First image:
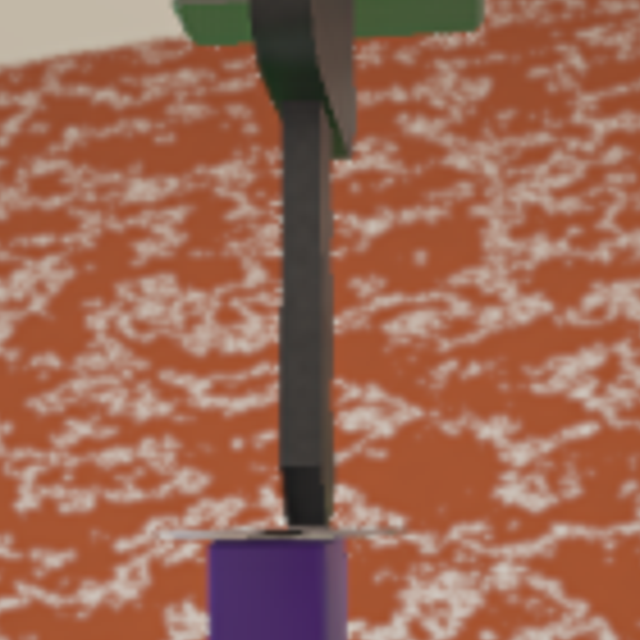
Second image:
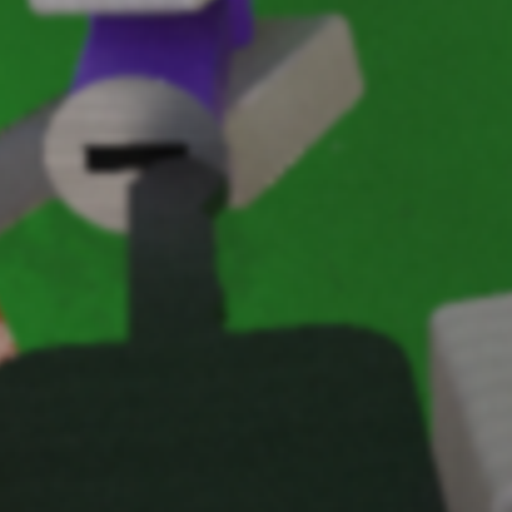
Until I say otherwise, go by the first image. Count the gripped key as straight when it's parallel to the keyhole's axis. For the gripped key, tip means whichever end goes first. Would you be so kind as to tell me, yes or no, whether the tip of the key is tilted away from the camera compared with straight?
No
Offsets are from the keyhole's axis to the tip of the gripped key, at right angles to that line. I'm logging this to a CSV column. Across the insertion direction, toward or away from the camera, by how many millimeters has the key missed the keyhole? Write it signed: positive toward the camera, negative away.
-2.8
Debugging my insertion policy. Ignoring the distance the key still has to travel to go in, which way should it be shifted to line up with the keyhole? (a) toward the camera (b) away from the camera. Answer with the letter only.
a
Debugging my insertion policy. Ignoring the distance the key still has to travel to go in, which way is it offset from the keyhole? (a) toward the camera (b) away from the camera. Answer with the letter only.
b
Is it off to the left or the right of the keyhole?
right
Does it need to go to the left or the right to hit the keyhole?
left
